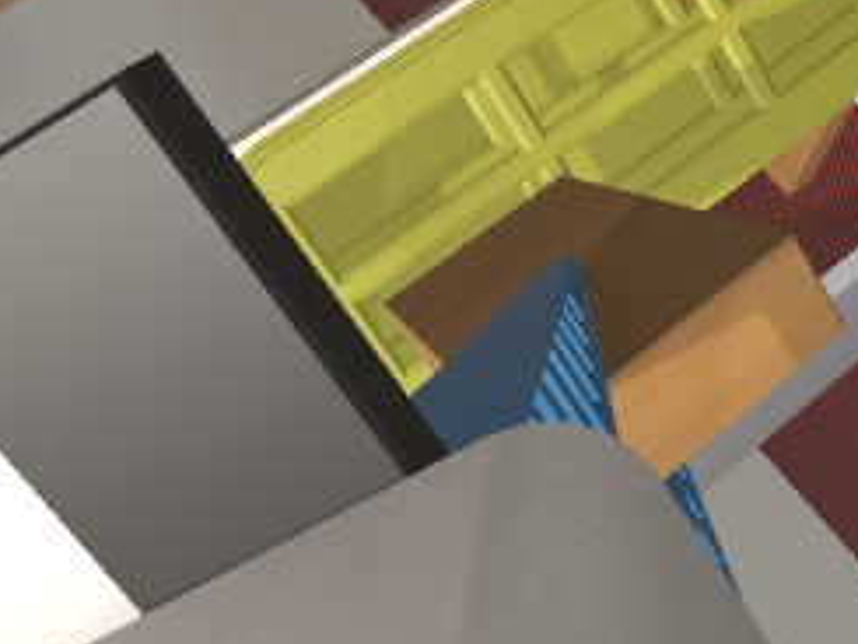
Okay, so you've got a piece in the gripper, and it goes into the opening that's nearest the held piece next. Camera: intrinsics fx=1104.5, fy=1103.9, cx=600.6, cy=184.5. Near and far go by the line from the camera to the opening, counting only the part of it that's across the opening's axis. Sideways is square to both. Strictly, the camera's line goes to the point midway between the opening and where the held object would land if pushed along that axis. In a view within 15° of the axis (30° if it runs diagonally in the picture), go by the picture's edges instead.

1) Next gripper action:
Shift the piece 2 mm toward the bottom of the picture and 1 mm toward the viewer. Then slide it straight in.
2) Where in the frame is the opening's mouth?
(474, 269)
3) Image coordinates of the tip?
(495, 268)
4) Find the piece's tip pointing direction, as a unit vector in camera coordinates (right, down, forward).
[-0.37, -0.09, 0.92]
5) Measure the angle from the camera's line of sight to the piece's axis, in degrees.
19°
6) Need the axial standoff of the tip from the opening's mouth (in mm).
7 mm
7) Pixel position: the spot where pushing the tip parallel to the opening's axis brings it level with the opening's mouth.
(484, 262)
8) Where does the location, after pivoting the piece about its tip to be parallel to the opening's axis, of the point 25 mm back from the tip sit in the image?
(535, 290)
